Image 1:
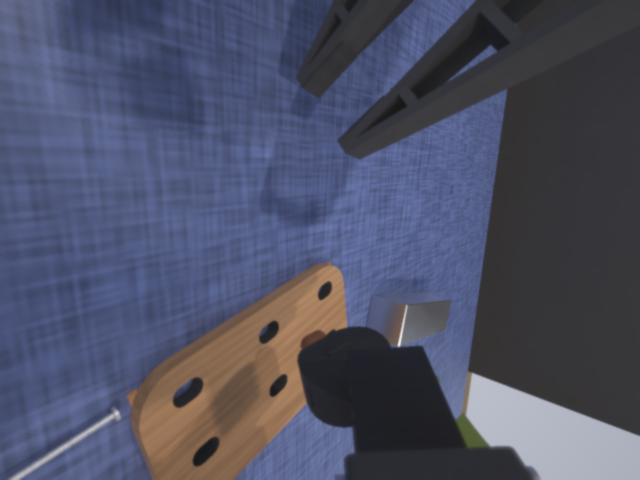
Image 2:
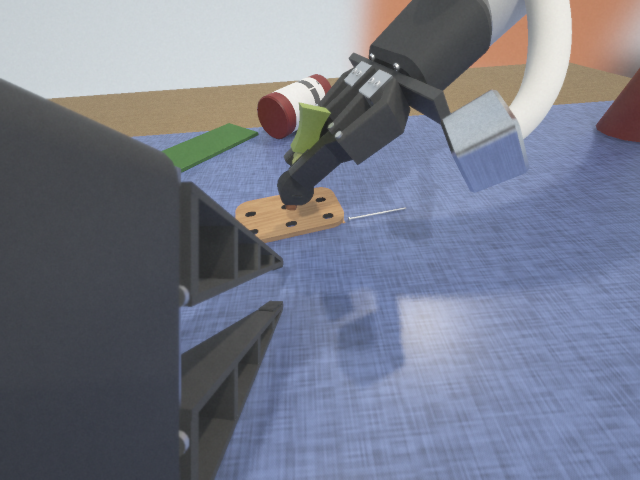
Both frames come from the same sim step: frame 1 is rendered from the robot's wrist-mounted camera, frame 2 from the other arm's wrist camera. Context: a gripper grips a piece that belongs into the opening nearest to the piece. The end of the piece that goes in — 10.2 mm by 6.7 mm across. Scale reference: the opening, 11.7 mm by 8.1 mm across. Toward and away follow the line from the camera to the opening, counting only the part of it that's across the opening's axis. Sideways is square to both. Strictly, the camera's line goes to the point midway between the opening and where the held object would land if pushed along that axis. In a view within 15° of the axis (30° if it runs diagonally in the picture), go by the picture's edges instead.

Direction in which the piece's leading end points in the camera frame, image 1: [-0.53, -0.24, 0.81]
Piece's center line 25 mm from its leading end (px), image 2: (296, 184)

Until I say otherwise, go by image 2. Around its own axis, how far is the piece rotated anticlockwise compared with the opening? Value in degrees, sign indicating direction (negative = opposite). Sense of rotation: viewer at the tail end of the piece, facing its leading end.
3
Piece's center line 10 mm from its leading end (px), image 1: (327, 354)
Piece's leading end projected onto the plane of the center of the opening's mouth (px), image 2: (294, 228)
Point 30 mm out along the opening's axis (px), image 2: (286, 199)

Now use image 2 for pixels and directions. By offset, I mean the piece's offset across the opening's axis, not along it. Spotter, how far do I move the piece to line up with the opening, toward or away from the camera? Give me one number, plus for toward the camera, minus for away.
-7 mm
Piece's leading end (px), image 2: (290, 208)
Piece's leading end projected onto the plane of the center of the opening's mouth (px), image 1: (263, 318)
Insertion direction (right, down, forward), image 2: [0.05, 0.69, 0.73]
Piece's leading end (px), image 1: (311, 340)
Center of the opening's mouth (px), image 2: (291, 223)

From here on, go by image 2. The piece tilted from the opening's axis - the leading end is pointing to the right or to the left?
Left

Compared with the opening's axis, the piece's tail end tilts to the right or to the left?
Right
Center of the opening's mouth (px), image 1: (269, 332)
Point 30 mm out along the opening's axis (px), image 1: (326, 359)

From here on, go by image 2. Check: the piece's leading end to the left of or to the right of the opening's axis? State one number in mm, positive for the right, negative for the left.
2

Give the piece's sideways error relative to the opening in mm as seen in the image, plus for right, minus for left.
+2 mm

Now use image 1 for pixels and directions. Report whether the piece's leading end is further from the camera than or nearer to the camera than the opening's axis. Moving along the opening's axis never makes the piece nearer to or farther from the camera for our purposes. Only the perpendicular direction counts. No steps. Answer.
Nearer

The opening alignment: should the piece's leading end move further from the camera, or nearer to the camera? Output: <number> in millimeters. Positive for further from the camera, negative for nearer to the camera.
7
